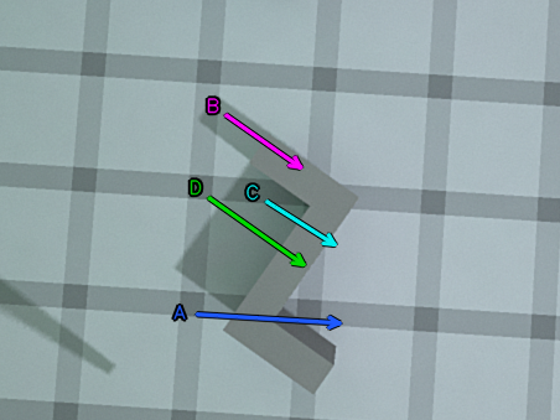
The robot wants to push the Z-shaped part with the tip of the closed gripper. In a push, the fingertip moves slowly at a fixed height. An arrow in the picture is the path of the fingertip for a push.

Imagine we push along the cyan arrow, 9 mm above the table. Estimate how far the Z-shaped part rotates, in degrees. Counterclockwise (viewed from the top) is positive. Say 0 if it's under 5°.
-31

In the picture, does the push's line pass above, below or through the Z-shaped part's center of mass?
Above it

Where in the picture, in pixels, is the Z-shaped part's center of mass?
(295, 260)

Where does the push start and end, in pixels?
From (267, 201) to (334, 244)
